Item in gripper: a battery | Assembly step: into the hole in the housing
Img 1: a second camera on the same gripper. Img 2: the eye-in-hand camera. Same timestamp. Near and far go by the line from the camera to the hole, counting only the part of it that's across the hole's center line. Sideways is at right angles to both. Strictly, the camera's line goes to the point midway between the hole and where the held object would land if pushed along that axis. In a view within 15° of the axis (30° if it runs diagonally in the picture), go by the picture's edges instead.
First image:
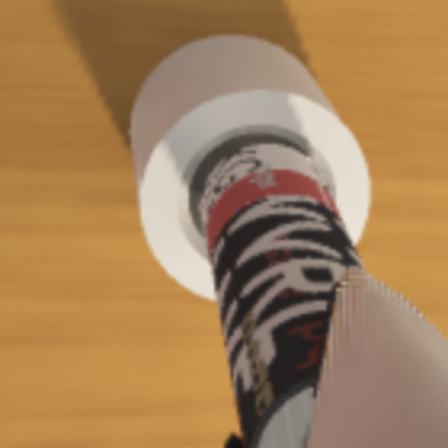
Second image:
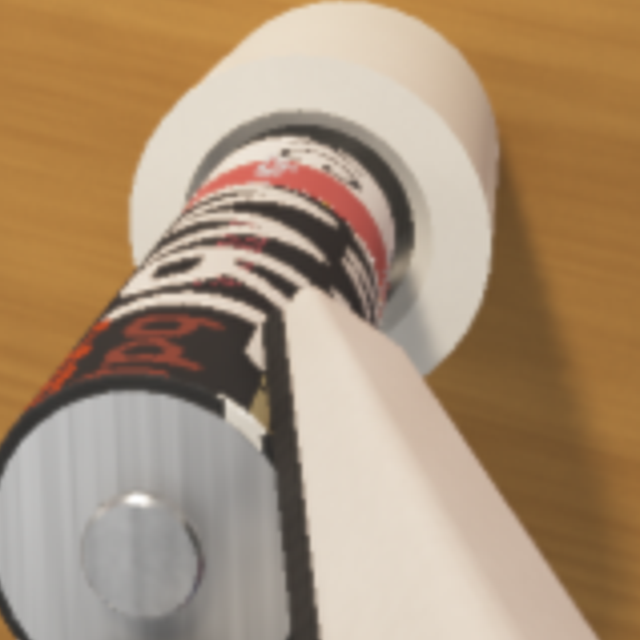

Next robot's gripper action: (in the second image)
Swing the battery's back end 3° away from the camera, pivoting on its tip. Move the battery 1 mm right. Then push it straight in.
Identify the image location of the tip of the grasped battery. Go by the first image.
(265, 203)
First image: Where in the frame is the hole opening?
(257, 201)
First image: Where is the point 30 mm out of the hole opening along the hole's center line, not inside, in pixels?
(287, 276)
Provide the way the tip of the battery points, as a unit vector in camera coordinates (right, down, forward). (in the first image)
[-0.21, -0.38, 0.90]
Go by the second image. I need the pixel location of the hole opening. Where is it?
(304, 233)
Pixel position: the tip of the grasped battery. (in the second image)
(292, 236)
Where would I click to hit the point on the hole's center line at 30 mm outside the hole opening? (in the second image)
(254, 336)
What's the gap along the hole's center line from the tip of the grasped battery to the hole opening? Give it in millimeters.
2 mm
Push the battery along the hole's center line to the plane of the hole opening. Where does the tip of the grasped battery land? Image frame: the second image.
(294, 232)
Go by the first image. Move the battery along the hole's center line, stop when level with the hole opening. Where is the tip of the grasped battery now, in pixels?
(263, 200)
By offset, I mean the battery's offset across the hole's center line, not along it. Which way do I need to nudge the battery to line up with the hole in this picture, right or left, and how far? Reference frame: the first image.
Left, 1 mm
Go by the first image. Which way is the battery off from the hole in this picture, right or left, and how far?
Right, 1 mm
